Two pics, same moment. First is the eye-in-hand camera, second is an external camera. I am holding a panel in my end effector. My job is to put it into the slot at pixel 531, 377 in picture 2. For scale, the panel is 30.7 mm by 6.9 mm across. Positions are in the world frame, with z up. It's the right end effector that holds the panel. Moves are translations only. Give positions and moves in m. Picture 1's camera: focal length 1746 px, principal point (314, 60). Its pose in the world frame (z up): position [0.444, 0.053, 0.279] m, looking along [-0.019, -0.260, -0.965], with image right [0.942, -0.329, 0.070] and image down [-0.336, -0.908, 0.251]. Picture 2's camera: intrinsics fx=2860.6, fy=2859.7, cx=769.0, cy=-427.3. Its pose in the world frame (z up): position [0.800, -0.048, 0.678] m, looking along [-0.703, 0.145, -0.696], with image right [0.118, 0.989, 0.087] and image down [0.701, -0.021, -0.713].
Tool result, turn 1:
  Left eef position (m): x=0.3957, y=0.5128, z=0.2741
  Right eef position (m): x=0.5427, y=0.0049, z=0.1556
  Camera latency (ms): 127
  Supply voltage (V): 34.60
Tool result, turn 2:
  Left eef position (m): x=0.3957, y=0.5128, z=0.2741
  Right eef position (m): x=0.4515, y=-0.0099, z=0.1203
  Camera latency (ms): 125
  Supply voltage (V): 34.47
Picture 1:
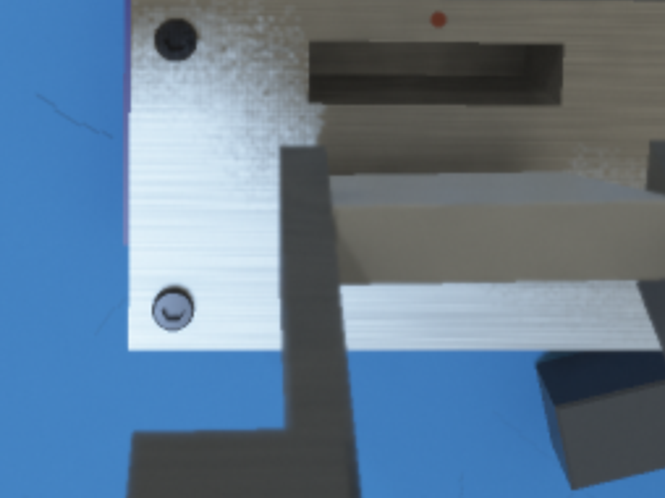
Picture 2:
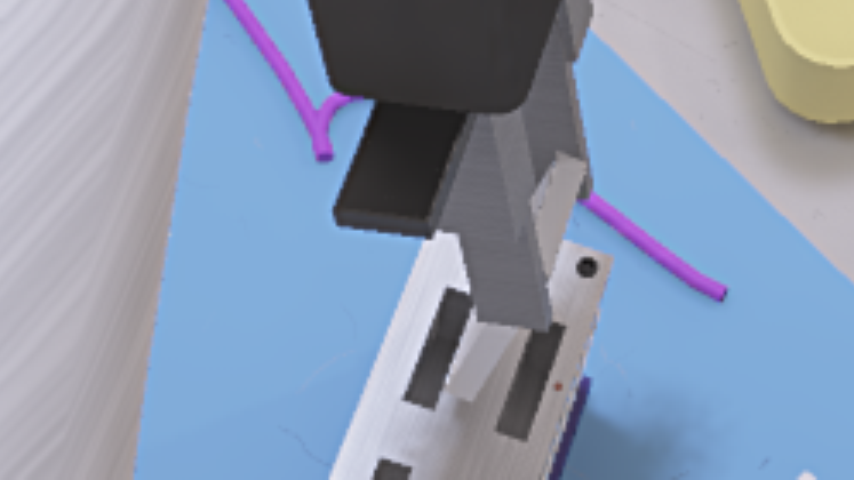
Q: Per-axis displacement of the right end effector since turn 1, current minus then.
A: x=-0.0912, y=-0.0148, z=-0.0353

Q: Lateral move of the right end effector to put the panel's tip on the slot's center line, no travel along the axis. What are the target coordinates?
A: x=0.4572, y=0.0035, z=0.1188

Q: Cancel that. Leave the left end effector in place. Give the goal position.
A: x=0.3957, y=0.5128, z=0.2741
